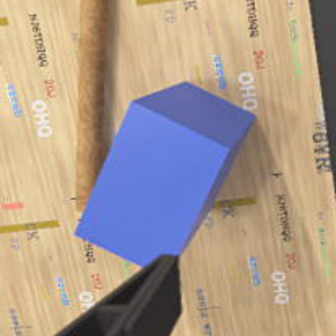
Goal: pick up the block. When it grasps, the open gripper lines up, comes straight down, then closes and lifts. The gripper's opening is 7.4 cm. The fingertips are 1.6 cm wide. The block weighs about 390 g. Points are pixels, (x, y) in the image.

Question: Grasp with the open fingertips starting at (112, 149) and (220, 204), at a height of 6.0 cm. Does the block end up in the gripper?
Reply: Yes.
